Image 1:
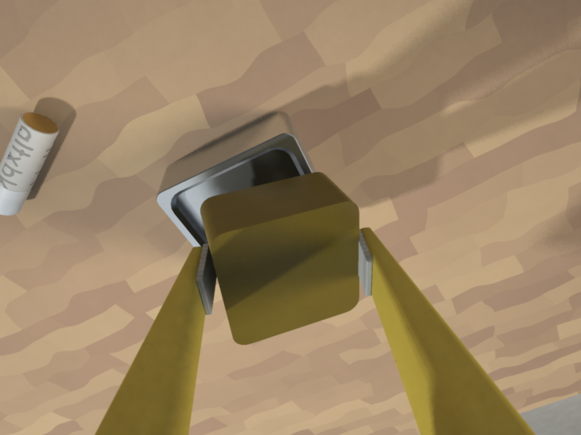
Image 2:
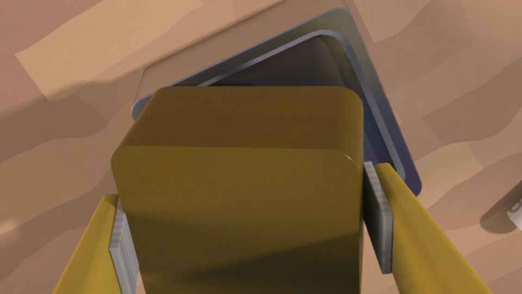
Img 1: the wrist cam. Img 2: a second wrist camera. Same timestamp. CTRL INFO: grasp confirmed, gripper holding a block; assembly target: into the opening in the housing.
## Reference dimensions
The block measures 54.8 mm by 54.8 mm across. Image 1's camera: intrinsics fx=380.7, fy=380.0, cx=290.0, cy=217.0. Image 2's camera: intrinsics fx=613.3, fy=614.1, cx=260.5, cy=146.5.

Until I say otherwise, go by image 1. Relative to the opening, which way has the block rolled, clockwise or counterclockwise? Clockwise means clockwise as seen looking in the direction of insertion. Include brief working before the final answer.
Across its leading end, its midline runs from (211, 256) to (330, 223)
Matched to the opening, that would run from (219, 272) to (326, 206)
So it's rolled about 20° clockwise
Answer: clockwise
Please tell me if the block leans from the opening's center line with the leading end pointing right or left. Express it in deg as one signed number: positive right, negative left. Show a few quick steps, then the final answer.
Leading end at (273, 239)
20 mm back along its center line: (287, 265)
If it were straight, that would be at (276, 270)
The difference has a component of 11.4 px right
At about 2.53 px/mm, that's 11.4 / 2.53 = 4.5 mm
Its rear end leans asin(4.5 / 20) = 13° that way, so its leading end points left
Answer: -13
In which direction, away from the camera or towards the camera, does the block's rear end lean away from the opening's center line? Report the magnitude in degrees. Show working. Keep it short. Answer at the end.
Leading end at (273, 239)
20 mm back along its center line: (287, 265)
If it were straight, that would be at (276, 270)
The difference has a component of 2.9 px towards the camera
At about 1.87 px/mm, that's 2.9 / 1.87 = 1.6 mm
Its rear end leans asin(1.6 / 20) = 5° that way, so its leading end points away from the camera
Answer: 5 degrees towards
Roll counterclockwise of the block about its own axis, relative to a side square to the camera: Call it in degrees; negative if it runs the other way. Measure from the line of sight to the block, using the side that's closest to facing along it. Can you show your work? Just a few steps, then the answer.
Across its leading end, its midline runs from (211, 256) to (330, 223)
Square to the camera, that would run from (217, 269) to (328, 210)
So it's rolled about 16° clockwise
Answer: -16
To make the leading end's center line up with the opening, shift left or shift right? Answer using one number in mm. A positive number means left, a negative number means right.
7.1
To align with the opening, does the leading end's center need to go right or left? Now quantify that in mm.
7.1 mm left
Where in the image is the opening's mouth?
(256, 221)
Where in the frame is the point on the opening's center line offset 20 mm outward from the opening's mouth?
(257, 248)
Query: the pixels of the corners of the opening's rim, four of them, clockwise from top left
(169, 200), (284, 146), (333, 239), (233, 281)
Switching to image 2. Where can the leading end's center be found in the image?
(261, 176)
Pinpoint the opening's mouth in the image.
(283, 153)
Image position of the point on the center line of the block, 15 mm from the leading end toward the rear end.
(250, 211)
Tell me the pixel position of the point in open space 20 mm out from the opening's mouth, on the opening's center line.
(289, 190)
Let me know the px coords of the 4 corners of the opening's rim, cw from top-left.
(150, 114), (336, 28), (404, 188), (239, 255)
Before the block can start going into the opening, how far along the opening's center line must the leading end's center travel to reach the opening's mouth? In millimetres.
13.4 mm
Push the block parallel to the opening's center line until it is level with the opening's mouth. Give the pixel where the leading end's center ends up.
(259, 152)
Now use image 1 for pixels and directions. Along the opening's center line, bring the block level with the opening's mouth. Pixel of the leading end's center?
(271, 221)
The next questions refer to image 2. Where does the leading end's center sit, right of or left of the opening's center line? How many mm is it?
7.0 mm left
